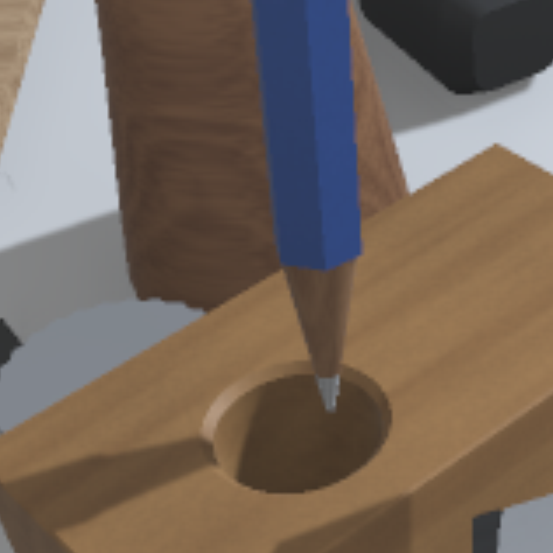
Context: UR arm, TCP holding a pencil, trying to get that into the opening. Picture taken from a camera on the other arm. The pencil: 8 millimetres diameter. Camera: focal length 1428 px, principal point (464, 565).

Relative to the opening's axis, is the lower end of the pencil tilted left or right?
left
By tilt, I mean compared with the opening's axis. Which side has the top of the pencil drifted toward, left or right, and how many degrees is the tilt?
Right, 6°
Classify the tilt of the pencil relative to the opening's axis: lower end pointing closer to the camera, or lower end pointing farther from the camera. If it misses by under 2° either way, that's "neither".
closer
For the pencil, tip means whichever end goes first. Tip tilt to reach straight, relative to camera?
8° away from the camera.
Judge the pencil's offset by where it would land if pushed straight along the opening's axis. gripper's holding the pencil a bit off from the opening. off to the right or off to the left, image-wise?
to the right
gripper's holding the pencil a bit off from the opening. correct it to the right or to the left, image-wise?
to the left
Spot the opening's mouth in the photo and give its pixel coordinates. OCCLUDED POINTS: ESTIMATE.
(296, 424)
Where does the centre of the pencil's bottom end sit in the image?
(330, 408)
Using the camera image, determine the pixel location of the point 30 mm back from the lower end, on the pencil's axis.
(306, 94)
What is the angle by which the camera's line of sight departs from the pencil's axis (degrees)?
56°
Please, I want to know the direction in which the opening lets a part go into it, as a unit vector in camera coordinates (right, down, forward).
[0.07, 0.65, 0.76]
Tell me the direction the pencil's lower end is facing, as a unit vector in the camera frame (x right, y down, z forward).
[0.00, 0.76, 0.65]
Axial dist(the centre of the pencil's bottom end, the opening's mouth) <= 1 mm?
yes
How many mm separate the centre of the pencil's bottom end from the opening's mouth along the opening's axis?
0.2 mm
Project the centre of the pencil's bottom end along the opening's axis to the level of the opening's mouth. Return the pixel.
(330, 410)
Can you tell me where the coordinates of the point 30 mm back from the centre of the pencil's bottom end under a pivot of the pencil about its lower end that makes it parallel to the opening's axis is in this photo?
(275, 124)
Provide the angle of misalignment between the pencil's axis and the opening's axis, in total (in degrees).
10°
